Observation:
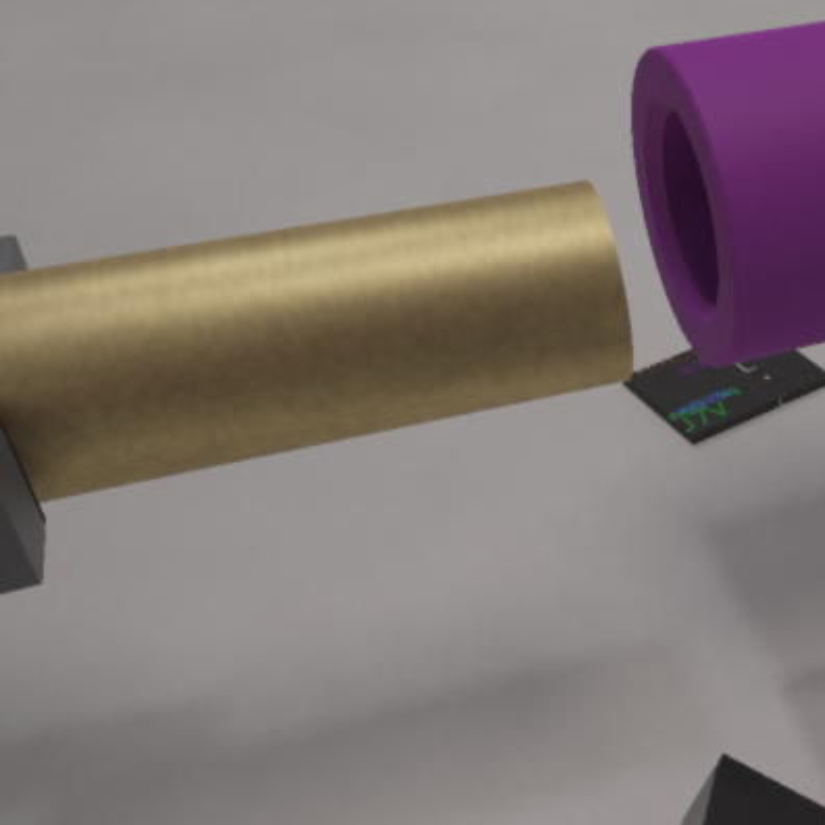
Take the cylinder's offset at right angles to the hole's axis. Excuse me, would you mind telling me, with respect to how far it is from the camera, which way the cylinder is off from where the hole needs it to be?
Too near the camera
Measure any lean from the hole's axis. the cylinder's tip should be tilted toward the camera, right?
no
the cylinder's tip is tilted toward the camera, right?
yes
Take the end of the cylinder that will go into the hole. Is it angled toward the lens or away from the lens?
Toward the lens
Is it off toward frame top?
No
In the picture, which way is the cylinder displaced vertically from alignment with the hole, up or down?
Down
